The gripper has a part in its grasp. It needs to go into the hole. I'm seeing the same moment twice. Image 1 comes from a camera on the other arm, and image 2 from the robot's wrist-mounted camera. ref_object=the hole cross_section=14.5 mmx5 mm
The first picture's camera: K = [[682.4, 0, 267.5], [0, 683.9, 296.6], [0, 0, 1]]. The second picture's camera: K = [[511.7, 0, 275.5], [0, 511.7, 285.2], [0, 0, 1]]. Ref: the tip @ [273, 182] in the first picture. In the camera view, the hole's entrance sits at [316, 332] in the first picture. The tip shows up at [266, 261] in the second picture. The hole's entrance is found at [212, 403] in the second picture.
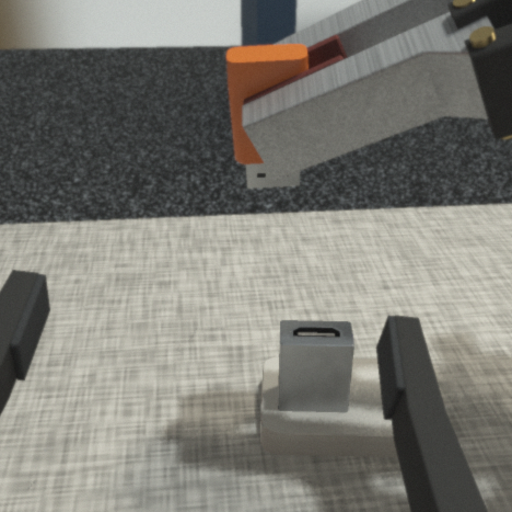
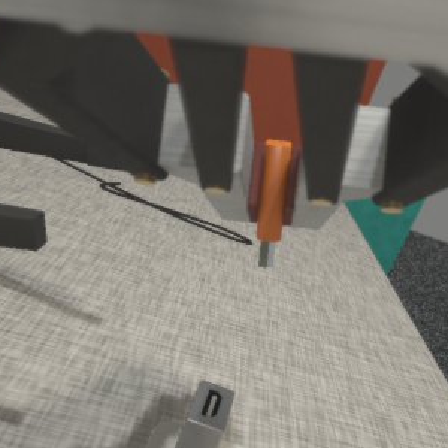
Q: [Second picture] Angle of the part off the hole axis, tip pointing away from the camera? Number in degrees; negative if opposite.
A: -2.7
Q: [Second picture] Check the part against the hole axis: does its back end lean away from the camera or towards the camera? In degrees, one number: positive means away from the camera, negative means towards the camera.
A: 2.7
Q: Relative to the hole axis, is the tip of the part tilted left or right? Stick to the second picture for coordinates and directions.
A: right
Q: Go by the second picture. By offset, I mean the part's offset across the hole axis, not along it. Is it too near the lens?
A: No
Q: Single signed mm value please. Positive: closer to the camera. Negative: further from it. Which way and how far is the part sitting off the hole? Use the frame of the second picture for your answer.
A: -14.1
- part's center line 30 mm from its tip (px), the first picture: [268, 81]
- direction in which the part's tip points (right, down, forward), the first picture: [0.05, 0.68, 0.73]
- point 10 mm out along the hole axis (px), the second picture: [221, 380]
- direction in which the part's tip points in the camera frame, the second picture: [-0.11, 0.93, 0.34]
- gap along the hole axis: 49.1 mm
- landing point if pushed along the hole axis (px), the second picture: [220, 380]
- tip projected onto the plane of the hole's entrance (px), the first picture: [271, 330]
